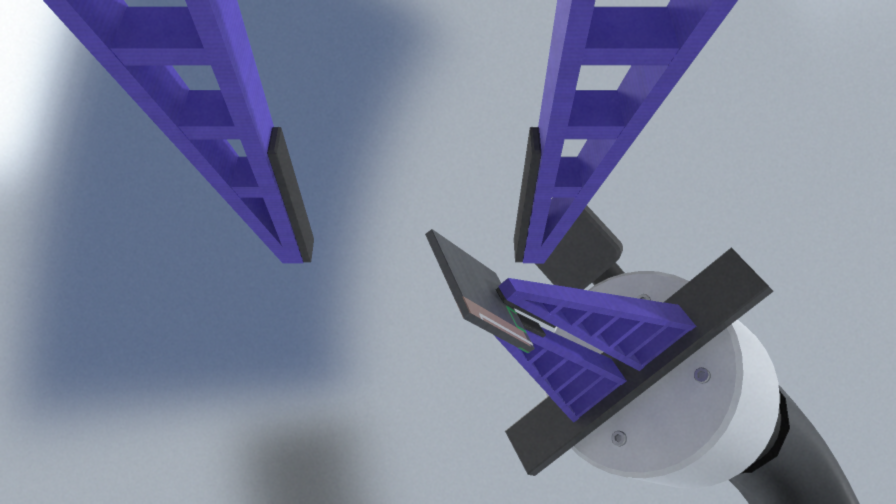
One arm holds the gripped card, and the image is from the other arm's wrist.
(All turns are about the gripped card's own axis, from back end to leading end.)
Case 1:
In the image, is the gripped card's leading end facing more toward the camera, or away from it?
Toward
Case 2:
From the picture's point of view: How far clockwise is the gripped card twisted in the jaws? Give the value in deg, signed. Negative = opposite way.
5
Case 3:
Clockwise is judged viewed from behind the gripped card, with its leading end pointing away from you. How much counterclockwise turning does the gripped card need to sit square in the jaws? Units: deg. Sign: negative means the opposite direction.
-5
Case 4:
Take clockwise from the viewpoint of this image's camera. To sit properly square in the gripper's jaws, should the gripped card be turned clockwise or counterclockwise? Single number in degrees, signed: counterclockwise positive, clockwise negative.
5
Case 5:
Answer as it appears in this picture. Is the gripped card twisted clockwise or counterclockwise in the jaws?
Clockwise
